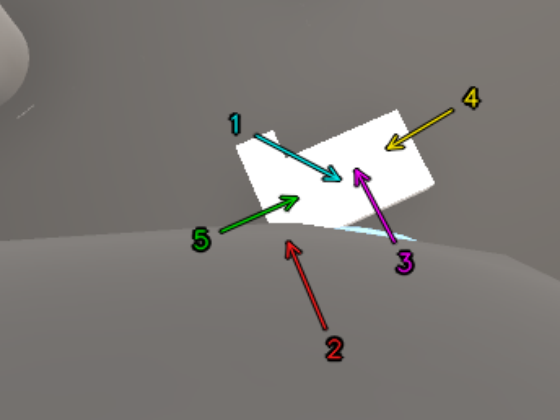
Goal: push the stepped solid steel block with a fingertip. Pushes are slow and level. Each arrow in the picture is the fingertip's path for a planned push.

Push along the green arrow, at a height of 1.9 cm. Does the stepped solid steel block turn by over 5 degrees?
No

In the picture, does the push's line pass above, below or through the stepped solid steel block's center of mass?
Through it
